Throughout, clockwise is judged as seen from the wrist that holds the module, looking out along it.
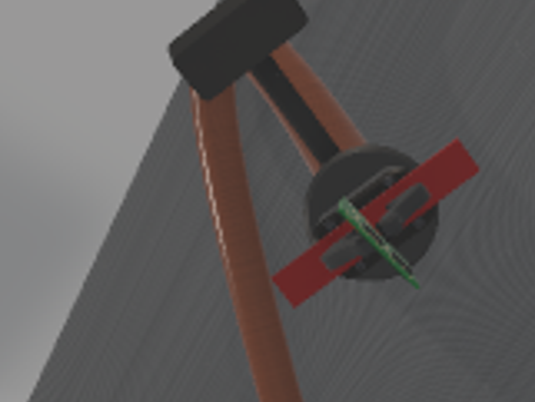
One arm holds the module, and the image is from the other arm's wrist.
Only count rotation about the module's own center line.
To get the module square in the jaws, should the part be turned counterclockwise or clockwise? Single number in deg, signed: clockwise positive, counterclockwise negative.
-8
